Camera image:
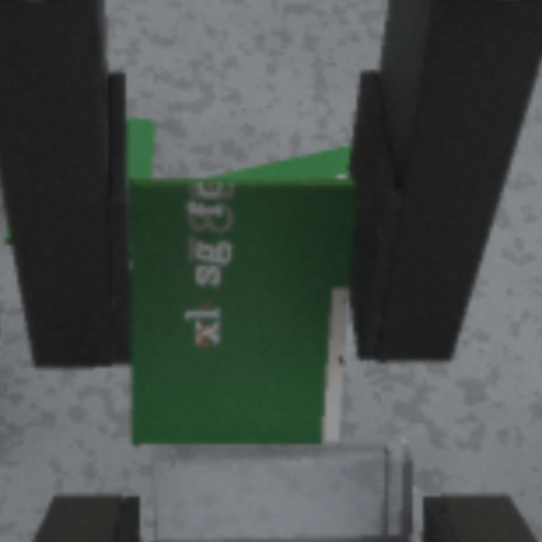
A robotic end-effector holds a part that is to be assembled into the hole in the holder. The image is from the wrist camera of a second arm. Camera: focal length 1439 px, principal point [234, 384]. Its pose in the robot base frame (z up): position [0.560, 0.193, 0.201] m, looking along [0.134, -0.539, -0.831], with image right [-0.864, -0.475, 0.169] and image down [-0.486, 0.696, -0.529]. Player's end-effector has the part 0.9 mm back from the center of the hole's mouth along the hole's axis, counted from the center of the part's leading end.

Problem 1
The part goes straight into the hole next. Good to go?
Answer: No. Tilt the part's rear end 10° to the far side, pivoting on its leading end. Move the part 5.5 mm right. Then slide it straight in.
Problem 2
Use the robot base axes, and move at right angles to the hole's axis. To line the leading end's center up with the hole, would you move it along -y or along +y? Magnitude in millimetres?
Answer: 2.6 mm -y
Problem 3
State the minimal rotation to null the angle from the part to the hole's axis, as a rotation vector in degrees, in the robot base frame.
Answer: [9, 6, -1]
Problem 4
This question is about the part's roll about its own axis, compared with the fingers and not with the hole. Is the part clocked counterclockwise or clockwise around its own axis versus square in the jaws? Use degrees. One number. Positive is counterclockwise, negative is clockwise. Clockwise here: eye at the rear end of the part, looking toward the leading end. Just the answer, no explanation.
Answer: 0
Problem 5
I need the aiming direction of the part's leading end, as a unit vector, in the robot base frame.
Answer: [-0.34, 0.36, -0.87]
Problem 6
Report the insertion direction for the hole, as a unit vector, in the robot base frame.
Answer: [-0.42, 0.49, -0.76]
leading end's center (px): [234, 440]
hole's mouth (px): [281, 447]
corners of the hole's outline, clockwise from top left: [173, 445], [385, 440], [390, 450], [174, 454]
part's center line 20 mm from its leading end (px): [239, 284]
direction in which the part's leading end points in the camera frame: [-0.03, 0.88, 0.48]
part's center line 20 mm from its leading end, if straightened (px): [235, 273]
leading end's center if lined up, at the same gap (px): [281, 440]
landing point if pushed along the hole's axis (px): [234, 447]
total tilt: 11°
